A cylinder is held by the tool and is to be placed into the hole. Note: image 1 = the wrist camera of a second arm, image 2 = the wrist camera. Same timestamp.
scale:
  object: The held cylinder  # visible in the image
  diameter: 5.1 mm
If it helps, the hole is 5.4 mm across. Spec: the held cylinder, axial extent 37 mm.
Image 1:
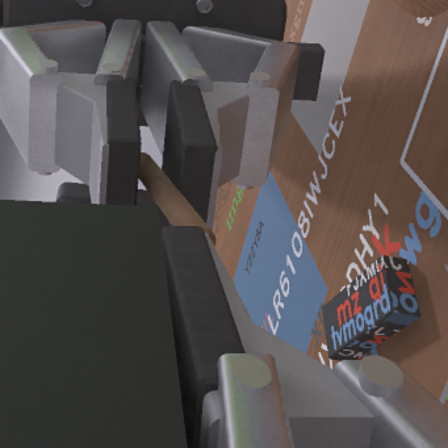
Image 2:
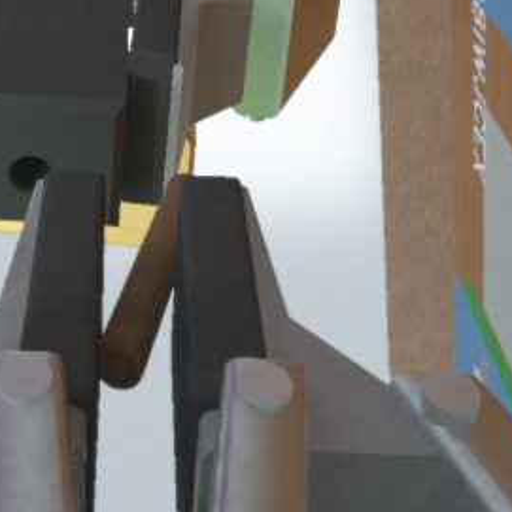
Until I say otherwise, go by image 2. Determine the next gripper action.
Swing the cylinder's rear end 13.6° to the right and 10.4° away from the viewer, pivoting on its leading end. Shift the cylinder 0.021 m to the left. Then push it straight in.
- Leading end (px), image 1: (203, 243)
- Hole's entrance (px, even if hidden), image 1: (84, 241)
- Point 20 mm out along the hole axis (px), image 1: (87, 176)
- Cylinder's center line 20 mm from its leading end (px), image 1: (165, 194)
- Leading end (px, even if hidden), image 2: (186, 189)
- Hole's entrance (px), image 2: (31, 175)
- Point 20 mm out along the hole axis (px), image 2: (13, 287)
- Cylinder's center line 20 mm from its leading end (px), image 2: (154, 272)
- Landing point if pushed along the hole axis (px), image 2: (185, 182)
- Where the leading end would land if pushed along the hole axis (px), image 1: (204, 248)
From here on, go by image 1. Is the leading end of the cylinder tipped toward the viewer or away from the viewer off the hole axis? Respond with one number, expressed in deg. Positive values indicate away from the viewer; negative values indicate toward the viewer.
-8.6
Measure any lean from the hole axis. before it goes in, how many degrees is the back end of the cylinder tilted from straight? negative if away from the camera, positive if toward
-8.6°
